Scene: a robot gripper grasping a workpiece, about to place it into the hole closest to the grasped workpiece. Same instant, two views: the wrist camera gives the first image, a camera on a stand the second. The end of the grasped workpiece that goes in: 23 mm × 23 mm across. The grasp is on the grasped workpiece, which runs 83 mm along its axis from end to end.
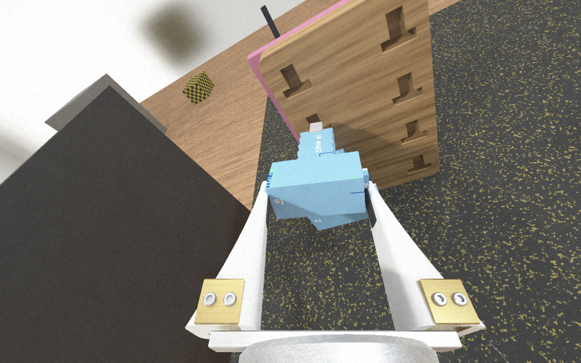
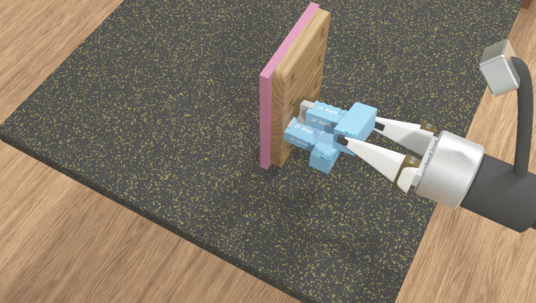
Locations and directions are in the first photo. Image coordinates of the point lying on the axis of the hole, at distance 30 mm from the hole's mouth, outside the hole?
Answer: (318, 146)
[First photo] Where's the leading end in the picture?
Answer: (318, 133)
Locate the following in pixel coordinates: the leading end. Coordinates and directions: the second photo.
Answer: (301, 109)
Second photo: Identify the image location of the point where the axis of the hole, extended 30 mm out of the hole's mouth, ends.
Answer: (313, 116)
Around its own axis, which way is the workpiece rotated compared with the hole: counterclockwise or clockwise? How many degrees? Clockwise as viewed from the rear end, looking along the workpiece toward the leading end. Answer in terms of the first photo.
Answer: clockwise, 13.3 degrees
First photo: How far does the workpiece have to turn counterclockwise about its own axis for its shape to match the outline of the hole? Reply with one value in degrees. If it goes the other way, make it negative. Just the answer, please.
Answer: +13.3
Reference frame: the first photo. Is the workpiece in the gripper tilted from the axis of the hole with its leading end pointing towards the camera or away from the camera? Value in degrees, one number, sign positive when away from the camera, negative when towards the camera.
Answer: +8.5
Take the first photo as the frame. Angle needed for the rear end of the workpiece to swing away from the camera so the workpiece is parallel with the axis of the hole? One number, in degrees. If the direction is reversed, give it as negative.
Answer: +8.5
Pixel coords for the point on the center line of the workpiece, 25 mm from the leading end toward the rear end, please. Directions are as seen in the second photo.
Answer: (320, 116)
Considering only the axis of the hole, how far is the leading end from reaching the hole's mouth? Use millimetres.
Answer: 14 mm
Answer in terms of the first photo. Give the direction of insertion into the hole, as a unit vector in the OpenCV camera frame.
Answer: [0.00, -0.74, 0.67]
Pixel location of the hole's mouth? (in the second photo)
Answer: (290, 106)
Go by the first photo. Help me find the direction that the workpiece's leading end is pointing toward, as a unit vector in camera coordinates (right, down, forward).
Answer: [0.11, -0.64, 0.76]
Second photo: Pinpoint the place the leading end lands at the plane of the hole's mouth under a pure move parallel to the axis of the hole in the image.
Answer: (291, 104)
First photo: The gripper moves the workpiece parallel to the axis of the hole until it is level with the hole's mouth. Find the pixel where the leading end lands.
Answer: (317, 124)
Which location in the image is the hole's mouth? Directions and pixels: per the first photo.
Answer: (316, 125)
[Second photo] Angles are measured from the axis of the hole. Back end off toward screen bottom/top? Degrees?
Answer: Toward screen top, 3.7°
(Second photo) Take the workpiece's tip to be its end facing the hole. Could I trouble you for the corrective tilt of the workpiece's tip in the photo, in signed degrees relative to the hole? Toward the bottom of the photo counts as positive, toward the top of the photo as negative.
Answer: -3.7°
